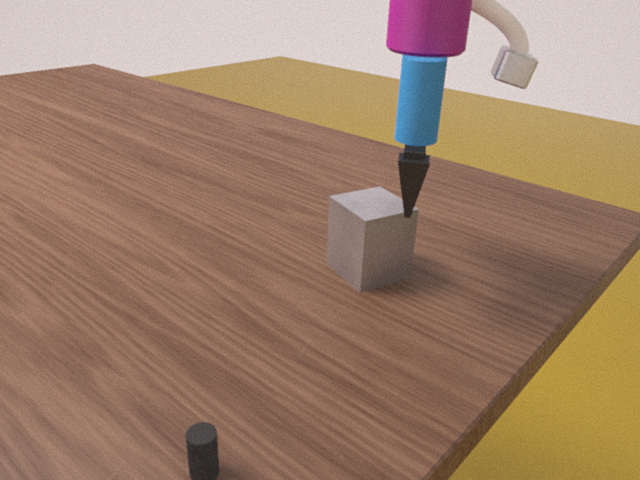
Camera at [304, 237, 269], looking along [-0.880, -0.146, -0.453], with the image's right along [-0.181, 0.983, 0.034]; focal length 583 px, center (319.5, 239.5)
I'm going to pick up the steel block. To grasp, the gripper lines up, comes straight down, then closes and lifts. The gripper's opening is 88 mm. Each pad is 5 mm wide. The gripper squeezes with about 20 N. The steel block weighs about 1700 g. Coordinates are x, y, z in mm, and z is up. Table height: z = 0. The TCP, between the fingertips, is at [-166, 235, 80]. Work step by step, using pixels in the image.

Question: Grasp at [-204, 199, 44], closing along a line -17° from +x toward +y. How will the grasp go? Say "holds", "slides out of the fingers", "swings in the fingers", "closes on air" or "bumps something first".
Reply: Open fingertips: [349, 229] and [385, 196]
Their height above the table: 44 mm
Way in: a finger hits the steel block at [348, 203].
Answer: bumps something first
